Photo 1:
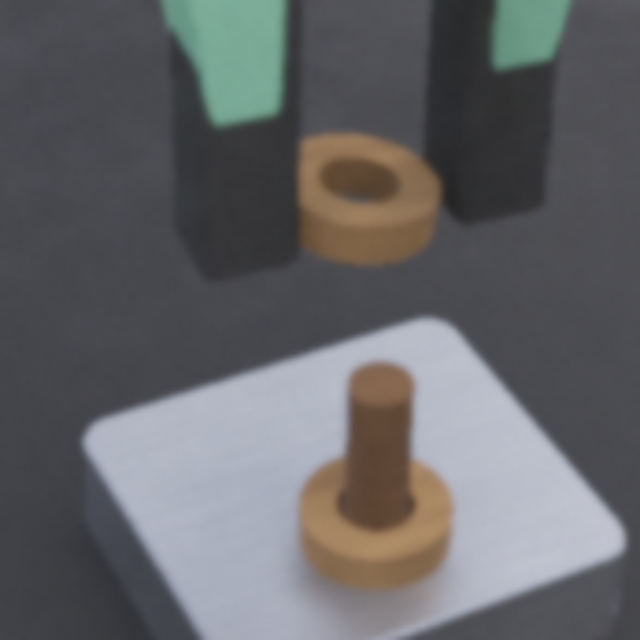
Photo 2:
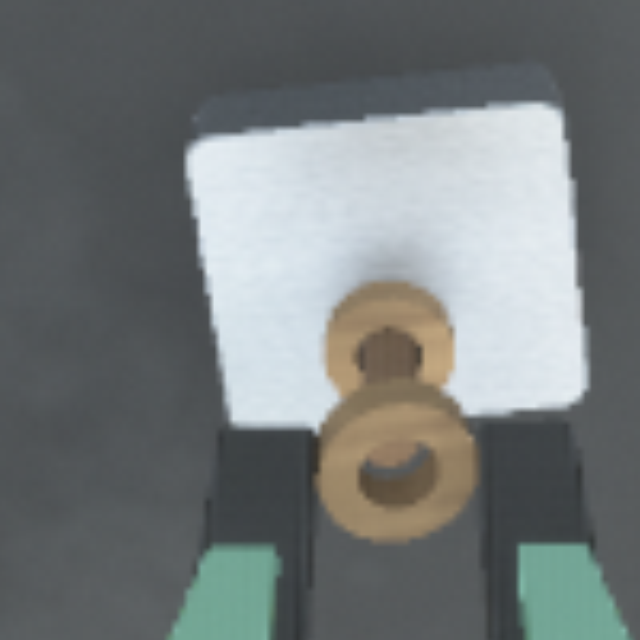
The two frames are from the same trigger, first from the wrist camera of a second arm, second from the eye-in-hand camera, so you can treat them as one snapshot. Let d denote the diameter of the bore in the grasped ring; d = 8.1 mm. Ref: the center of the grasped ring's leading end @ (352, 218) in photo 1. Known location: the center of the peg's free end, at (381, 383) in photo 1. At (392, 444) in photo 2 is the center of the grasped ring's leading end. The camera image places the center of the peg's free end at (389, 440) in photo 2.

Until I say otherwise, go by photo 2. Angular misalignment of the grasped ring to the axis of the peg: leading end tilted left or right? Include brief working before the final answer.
Leading end at (392, 444)
10 mm back along its center line: (406, 511)
If it were straight, that would be at (393, 511)
The difference has a component of 13.8 px right
At about 10.62 px/mm, that's 13.8 / 10.62 = 1.3 mm
Its tail end leans asin(1.3 / 10) = 7° that way, so its leading end points left
Answer: left
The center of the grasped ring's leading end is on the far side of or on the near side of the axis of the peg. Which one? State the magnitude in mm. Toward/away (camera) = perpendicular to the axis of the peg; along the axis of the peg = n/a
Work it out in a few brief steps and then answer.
Photo 2: leading end at (392, 444), peg at (389, 440)
Photo 1: leading end at (352, 218), peg at (381, 383)
Let g be the gap along the axis, d the offset away from photo 2's camera, and s the offset to the right in photo 2
s ≈ 0.3 mm
In photo 2 it looks 0.3 mm out along the axis: 0.59 g + 0.8 d = 0.3
In photo 1 it looks 15.8 mm out along the axis: 0.76 g - 0.6 d + 0.26 s = 15.8
Solving: g = 13.3 mm, d = -9.4 mm
Answer: 9.4 mm to the near side
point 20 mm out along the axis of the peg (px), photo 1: (388, 218)
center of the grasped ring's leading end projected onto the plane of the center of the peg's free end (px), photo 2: (391, 367)
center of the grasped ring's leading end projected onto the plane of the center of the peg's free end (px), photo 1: (349, 324)
